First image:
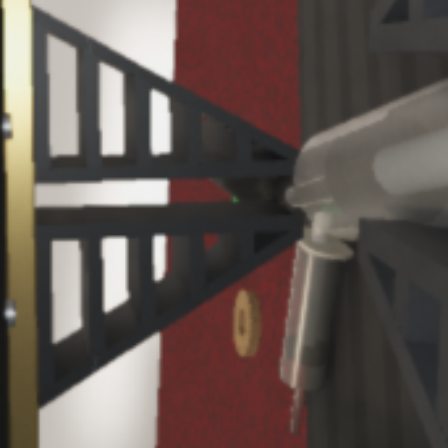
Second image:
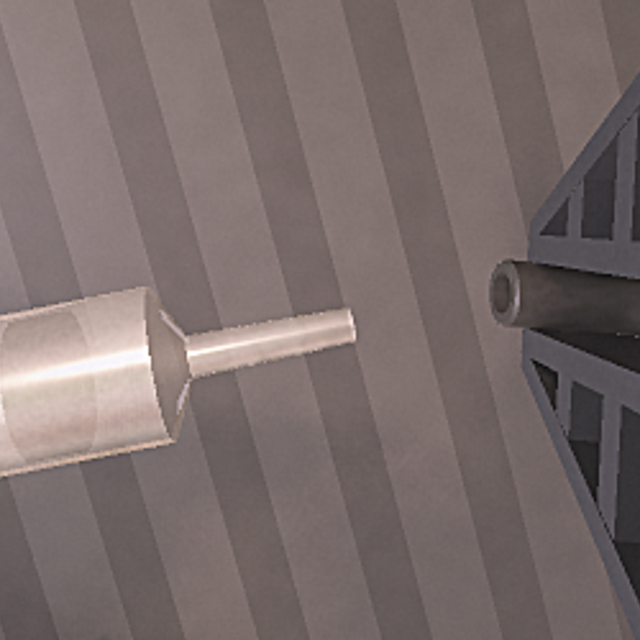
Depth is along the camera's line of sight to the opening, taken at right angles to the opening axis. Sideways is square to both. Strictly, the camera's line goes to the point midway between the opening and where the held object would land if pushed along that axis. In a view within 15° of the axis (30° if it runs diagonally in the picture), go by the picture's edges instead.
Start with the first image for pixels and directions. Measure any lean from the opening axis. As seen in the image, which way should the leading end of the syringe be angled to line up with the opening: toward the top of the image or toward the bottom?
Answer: top
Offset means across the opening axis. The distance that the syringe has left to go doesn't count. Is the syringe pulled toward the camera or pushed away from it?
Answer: pulled
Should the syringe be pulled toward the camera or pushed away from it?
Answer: pushed
